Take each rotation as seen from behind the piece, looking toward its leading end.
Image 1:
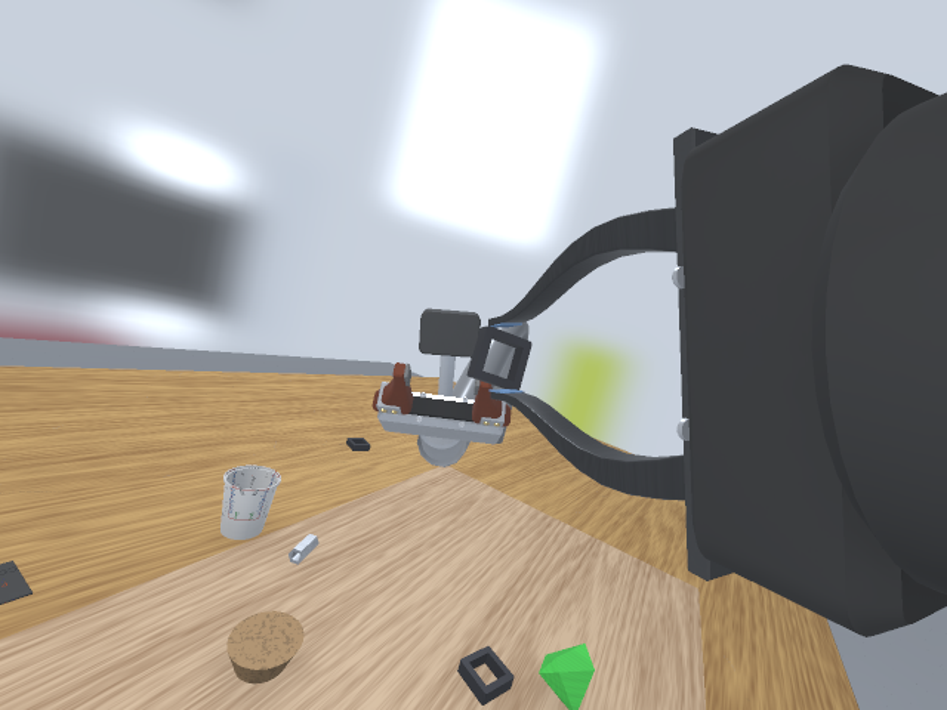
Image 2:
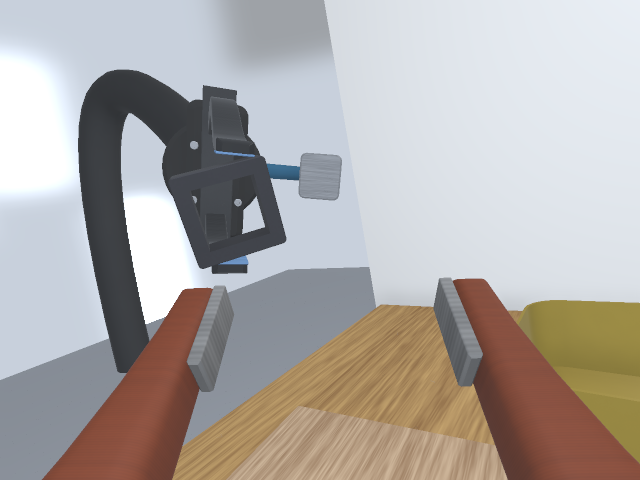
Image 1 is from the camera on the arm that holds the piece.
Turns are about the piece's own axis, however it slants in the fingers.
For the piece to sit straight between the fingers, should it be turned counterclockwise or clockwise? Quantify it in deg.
counterclockwise, 19.4°
